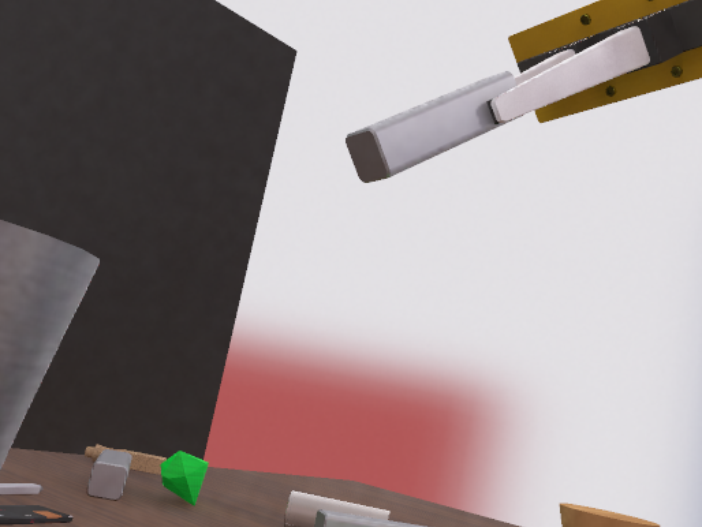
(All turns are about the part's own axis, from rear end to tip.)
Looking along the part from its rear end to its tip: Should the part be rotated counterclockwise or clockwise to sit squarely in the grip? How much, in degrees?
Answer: 1.0 degrees clockwise
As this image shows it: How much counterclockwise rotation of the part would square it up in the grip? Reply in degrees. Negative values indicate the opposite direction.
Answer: 1.0
